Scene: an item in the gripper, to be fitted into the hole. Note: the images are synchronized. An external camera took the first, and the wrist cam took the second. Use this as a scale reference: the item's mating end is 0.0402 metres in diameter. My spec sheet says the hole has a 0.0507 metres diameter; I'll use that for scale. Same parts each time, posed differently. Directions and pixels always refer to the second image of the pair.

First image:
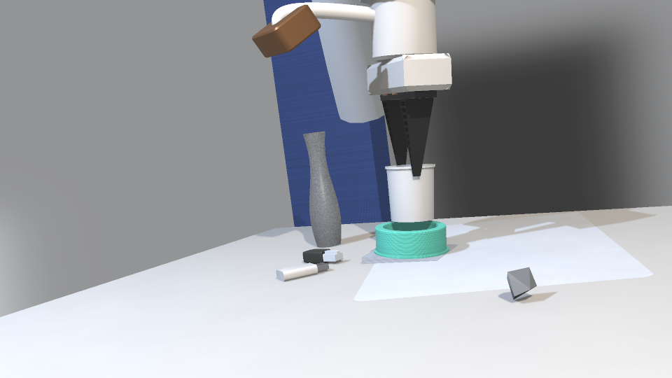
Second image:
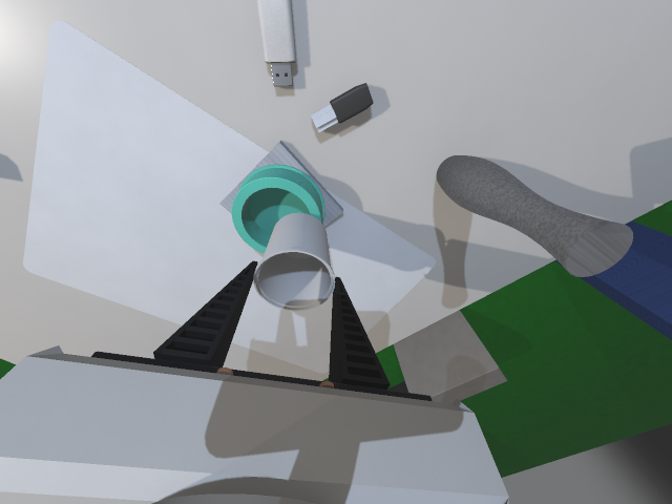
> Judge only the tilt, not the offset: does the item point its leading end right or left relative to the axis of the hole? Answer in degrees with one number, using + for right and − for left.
-3

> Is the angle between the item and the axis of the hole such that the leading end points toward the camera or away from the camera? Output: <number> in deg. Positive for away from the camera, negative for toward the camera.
0

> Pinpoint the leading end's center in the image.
(300, 237)

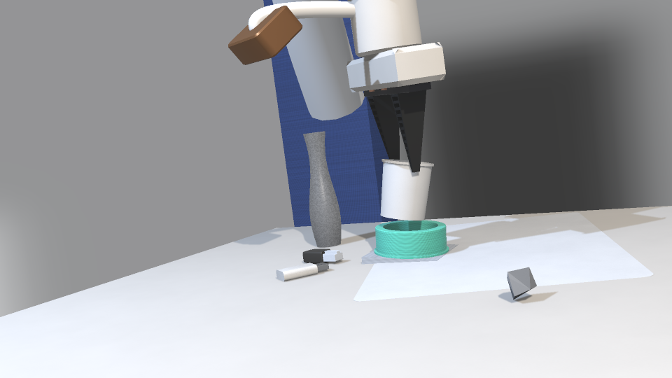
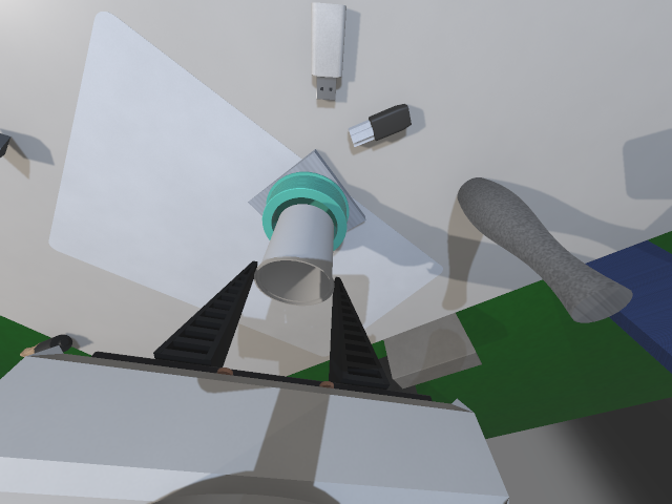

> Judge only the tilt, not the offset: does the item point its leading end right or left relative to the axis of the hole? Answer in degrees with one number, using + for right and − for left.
0

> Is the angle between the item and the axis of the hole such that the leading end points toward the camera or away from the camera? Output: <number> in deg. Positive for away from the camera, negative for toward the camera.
-8

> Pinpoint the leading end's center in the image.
(306, 226)

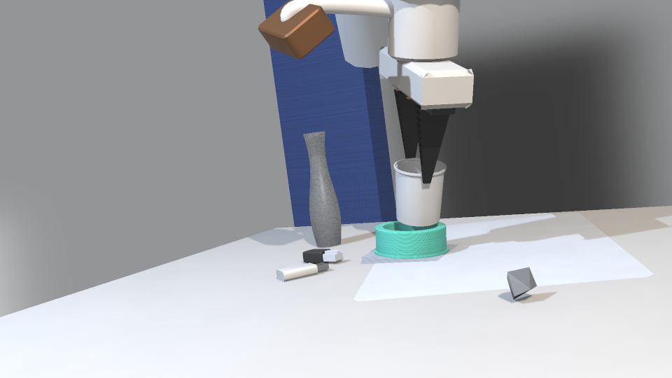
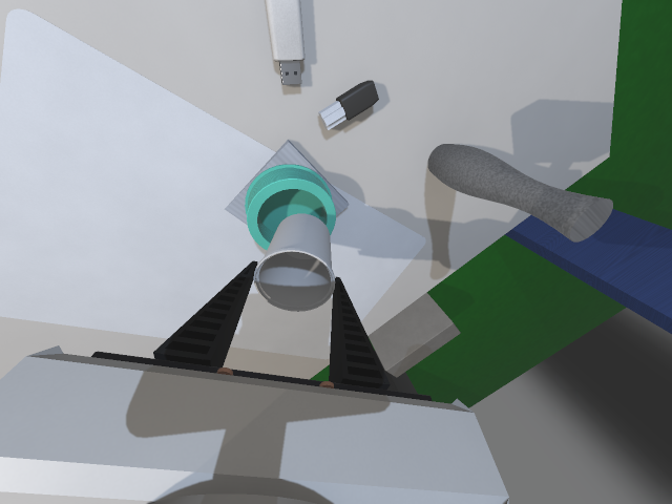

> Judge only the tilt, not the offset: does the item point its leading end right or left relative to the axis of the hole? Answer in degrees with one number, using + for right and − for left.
+13

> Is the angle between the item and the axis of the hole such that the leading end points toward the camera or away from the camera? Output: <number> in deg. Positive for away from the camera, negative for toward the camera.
+5

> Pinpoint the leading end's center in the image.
(303, 238)
